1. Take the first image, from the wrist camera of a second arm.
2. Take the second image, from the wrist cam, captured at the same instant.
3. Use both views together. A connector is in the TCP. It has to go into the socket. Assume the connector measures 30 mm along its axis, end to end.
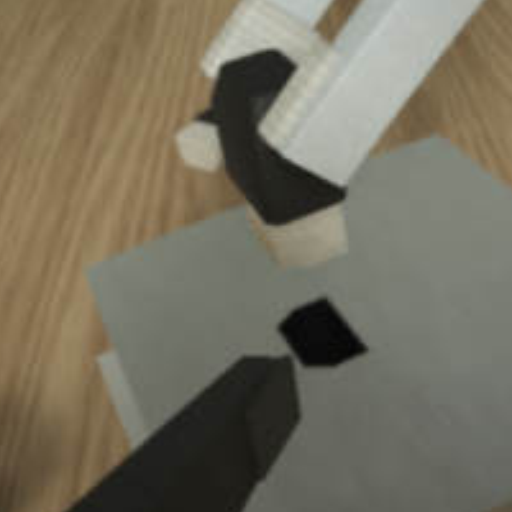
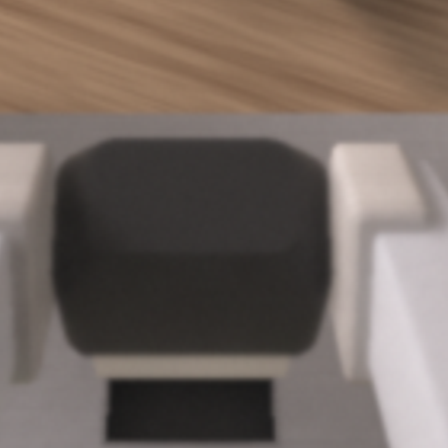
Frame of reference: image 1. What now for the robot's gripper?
It's lined up and straight, so push it straight in.
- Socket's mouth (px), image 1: (318, 334)
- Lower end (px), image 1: (295, 237)
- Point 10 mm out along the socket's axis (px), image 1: (308, 291)
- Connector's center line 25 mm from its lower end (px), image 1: (268, 99)
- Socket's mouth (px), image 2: (190, 390)
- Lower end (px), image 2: (191, 324)
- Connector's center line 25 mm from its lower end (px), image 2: (192, 218)
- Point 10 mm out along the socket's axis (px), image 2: (190, 362)
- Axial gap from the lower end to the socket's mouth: 21.1 mm
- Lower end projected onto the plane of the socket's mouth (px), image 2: (191, 389)
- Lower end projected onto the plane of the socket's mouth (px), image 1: (317, 334)
